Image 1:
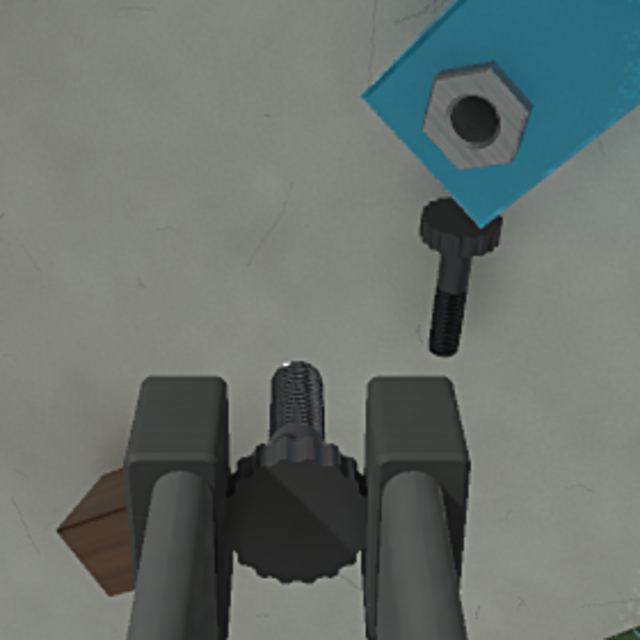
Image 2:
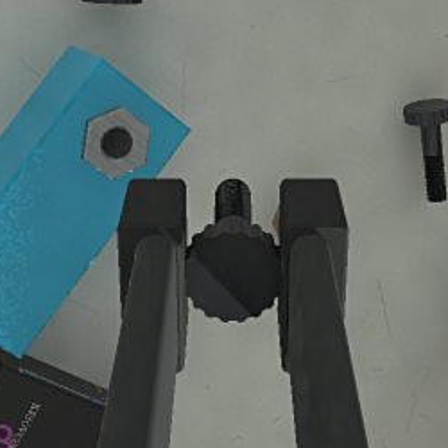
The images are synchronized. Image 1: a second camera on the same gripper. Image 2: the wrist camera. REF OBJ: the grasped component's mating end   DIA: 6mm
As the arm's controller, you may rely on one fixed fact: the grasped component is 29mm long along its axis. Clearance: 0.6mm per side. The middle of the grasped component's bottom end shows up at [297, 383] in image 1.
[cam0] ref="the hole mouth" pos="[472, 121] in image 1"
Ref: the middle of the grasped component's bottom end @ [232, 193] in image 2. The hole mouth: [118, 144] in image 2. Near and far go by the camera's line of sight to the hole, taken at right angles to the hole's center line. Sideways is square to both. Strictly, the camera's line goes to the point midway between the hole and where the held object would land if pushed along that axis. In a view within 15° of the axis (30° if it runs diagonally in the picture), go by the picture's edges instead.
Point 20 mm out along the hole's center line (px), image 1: [426, 182]
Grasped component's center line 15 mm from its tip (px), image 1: [297, 450]
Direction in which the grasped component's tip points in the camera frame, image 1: [0.00, -0.54, 0.84]
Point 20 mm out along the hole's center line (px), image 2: [147, 162]
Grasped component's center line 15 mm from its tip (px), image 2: [232, 234]
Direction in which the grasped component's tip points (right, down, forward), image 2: [0.00, -0.39, 0.92]
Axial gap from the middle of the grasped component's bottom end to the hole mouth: 63.5 mm
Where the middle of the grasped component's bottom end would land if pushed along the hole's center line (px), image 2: [117, 126]
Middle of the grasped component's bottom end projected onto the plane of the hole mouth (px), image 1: [470, 147]
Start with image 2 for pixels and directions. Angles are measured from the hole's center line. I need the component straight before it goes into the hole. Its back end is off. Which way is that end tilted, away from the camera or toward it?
Toward the camera.
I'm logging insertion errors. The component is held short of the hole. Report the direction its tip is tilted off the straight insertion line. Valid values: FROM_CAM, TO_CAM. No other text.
FROM_CAM
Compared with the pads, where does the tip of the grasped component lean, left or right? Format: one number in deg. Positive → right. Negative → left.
0
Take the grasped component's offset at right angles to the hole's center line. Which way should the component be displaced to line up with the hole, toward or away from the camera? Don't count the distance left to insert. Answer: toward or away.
away
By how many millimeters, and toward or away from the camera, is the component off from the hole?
2.4 mm toward the camera.
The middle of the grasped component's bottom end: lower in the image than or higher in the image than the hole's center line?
Higher
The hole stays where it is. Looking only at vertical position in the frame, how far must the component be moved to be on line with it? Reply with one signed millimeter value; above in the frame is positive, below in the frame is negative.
-3.3 mm
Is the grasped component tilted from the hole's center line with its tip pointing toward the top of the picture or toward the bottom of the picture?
Up
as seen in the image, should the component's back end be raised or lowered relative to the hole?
it should be raised.
